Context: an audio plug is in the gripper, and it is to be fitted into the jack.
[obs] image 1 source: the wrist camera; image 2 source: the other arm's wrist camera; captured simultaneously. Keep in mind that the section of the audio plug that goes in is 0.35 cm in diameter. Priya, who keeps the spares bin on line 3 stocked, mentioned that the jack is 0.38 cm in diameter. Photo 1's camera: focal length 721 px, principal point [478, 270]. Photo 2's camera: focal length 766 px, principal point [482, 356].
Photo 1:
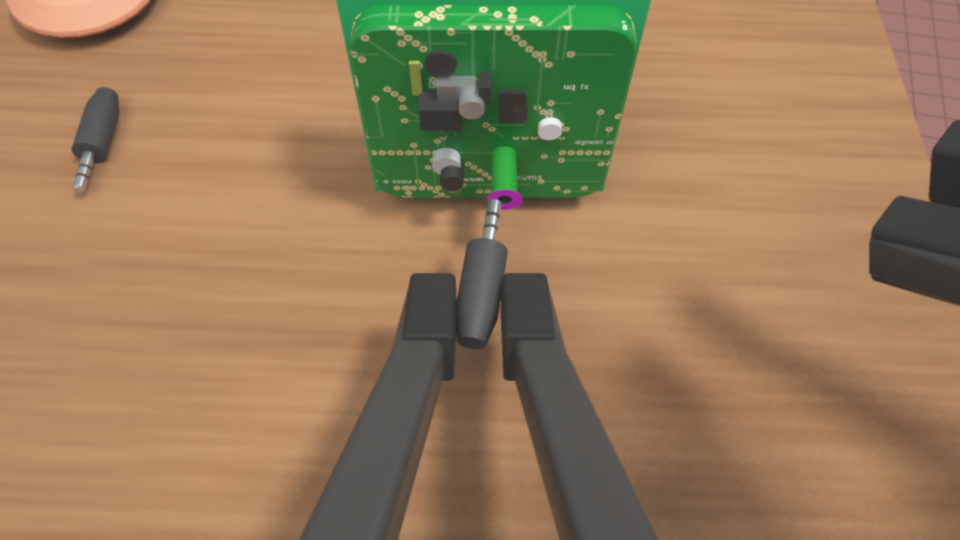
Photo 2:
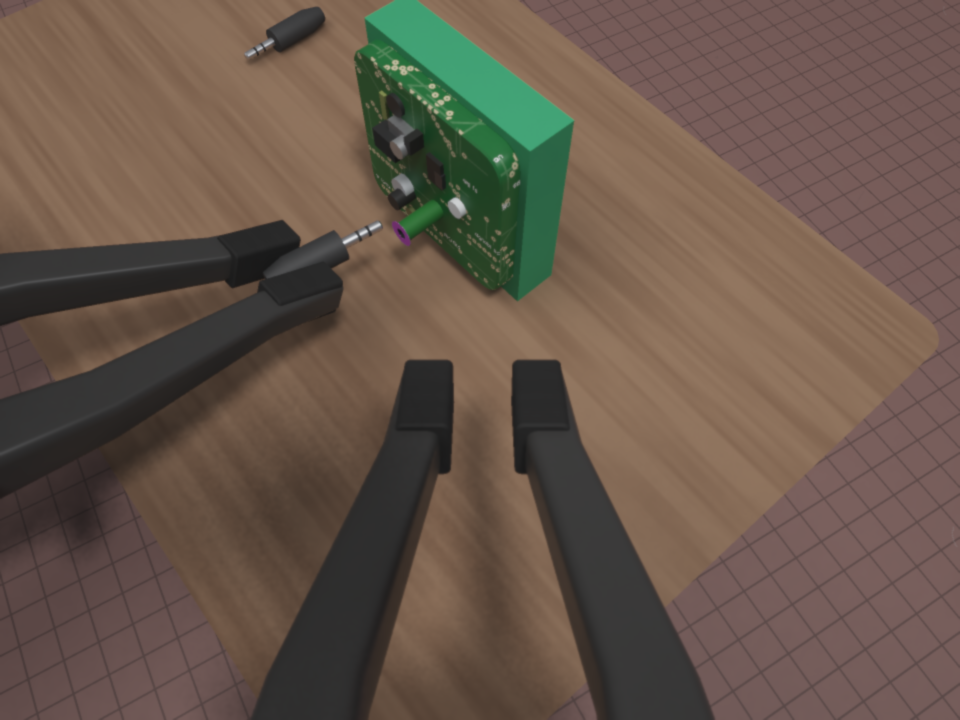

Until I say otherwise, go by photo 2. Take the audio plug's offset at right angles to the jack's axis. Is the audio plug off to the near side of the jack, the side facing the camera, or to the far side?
near
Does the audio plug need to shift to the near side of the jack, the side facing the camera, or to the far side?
far
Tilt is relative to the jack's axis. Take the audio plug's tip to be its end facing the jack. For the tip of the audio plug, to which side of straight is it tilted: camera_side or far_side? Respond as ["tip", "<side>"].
["tip", "camera_side"]
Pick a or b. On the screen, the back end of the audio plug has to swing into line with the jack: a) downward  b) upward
a
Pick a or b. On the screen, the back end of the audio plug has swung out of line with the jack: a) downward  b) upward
b
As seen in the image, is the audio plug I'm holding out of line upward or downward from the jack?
upward
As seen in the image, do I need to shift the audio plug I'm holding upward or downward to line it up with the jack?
downward
